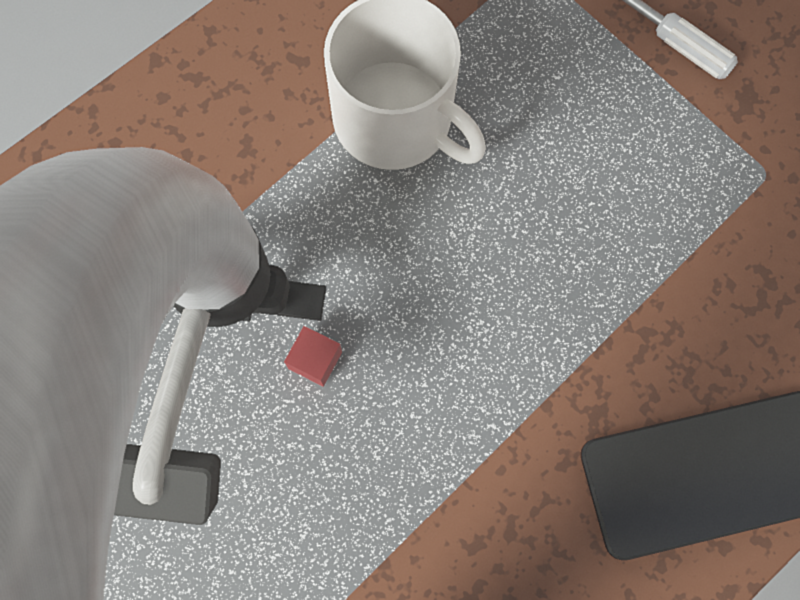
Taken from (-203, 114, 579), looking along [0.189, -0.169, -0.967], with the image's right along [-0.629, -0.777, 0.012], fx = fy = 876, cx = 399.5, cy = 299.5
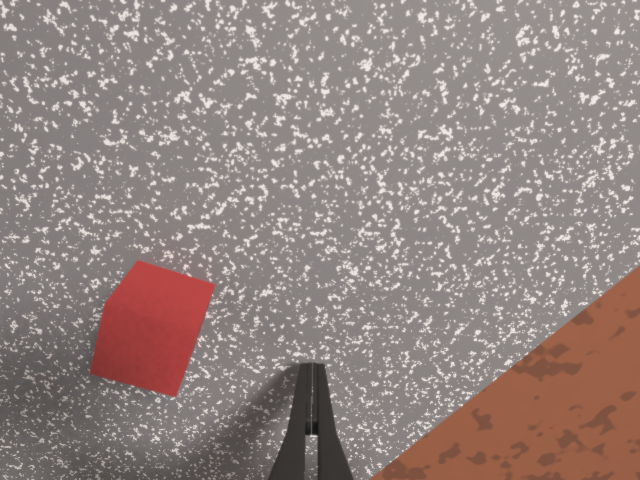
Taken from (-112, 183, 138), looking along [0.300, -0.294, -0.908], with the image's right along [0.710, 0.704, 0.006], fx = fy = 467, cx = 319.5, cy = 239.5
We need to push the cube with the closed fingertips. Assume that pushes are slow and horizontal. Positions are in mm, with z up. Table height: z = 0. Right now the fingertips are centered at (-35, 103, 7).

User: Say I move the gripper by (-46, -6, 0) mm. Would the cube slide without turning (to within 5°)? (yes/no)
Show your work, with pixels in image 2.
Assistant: The push goes from (312, 369) to (199, 301).
In image 2, it goes mostly left.
The center of mass is at (156, 326). Projected to the push's height, it's at (162, 315).
The push's line passes above the center of mass.
Pushing left, above the center of mass, turns it counterclockwise.
Answer: no

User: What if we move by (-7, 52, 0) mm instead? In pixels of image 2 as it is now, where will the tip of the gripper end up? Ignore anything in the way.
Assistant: (410, 265)

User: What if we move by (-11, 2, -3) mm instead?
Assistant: (294, 342)
